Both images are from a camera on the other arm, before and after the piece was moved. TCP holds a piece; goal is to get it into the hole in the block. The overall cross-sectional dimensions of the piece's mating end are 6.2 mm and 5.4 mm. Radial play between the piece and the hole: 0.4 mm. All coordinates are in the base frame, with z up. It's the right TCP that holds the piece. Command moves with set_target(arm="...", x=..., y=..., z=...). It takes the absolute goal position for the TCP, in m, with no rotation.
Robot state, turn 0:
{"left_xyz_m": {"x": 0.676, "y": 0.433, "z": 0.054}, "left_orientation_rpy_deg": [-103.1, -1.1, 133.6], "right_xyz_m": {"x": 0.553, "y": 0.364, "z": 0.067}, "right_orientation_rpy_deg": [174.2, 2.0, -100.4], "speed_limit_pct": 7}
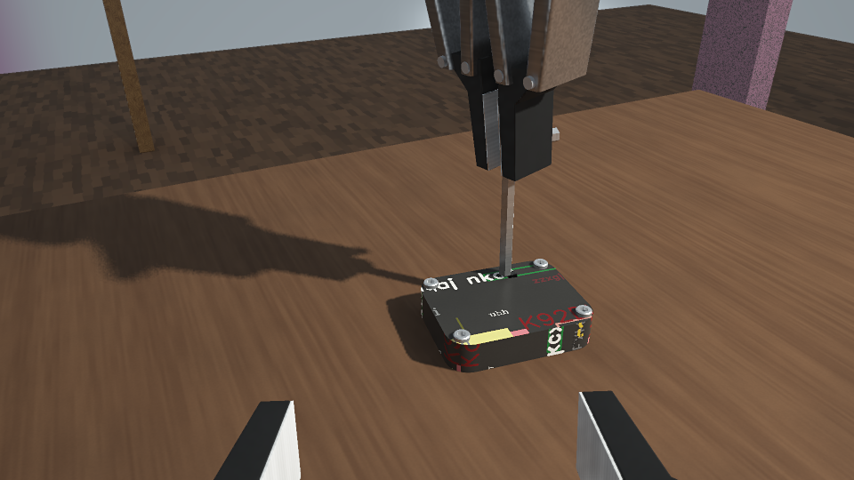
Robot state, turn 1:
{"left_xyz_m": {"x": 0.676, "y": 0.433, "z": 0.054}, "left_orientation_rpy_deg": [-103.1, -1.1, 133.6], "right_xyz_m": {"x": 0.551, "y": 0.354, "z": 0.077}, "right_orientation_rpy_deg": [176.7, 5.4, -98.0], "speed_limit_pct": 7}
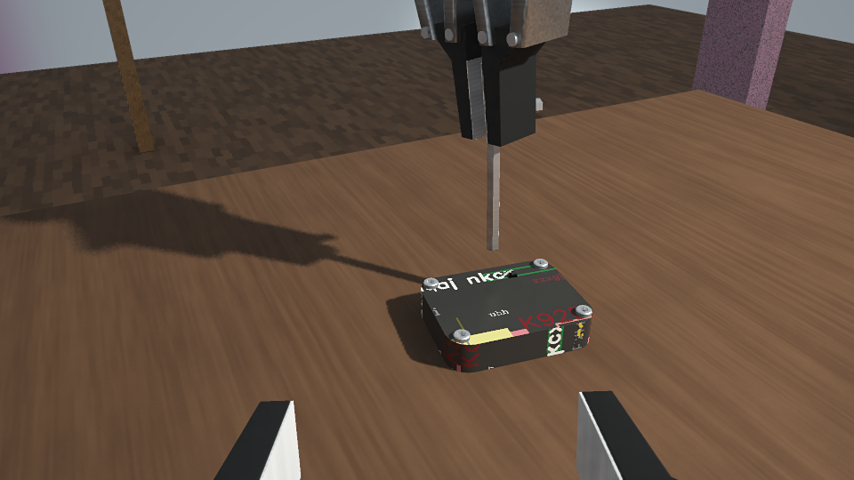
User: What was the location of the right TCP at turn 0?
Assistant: {"x": 0.553, "y": 0.364, "z": 0.067}
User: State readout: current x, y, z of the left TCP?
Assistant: {"x": 0.676, "y": 0.433, "z": 0.054}
